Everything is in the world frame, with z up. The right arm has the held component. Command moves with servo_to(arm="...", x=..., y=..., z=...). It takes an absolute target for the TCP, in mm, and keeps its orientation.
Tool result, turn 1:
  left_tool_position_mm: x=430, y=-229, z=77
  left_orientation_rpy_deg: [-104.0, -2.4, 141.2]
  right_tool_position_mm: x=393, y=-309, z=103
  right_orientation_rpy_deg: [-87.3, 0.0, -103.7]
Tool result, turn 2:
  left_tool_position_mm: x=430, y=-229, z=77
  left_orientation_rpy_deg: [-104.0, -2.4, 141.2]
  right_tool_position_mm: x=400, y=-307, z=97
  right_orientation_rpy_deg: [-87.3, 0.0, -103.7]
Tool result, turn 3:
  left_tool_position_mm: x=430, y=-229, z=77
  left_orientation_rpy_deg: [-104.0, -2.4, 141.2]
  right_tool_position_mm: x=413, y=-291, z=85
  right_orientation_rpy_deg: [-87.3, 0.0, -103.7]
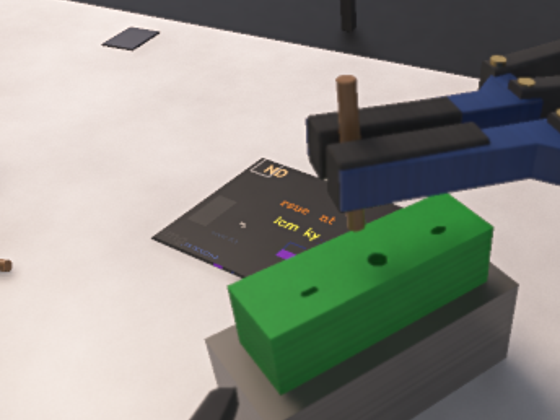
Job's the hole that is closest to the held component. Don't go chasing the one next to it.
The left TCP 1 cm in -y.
servo_to(arm="left", x=430, y=-239, z=77)
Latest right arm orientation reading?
[-87.3, 0.0, -103.7]
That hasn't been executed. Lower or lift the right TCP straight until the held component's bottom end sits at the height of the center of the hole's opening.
servo_to(arm="right", x=413, y=-291, z=75)
